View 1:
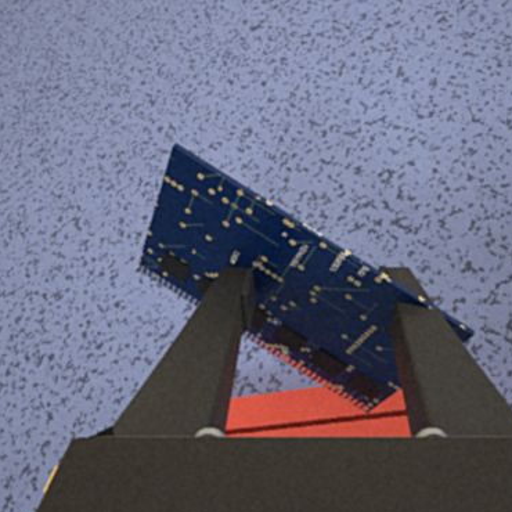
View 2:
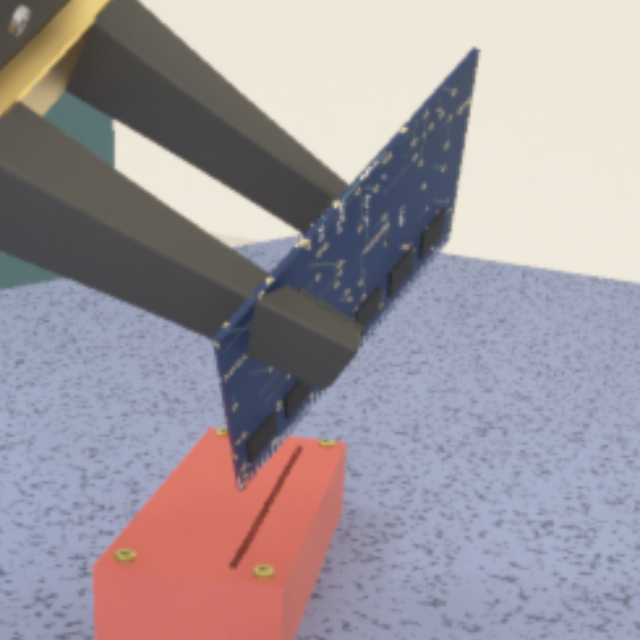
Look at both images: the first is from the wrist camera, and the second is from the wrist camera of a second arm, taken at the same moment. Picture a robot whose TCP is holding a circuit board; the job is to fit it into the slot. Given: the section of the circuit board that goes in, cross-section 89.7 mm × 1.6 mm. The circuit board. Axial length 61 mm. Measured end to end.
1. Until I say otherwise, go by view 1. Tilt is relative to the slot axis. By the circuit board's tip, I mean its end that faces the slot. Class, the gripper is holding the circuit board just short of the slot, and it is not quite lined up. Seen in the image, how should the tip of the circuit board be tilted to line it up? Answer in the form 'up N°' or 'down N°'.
up 4°
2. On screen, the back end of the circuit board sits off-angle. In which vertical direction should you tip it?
Down
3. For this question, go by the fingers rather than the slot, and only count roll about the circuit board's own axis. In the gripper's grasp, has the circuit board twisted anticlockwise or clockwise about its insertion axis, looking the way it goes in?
Clockwise
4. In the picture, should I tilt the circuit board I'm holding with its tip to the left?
No
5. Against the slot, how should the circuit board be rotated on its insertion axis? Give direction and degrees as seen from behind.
Anticlockwise 25°
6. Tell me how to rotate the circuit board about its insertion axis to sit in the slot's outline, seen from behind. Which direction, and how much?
Counterclockwise, 25 degrees
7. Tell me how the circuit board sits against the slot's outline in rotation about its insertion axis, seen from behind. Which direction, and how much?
Clockwise, 25 degrees
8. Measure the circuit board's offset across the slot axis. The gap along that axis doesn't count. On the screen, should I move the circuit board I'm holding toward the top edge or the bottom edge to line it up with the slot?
bottom
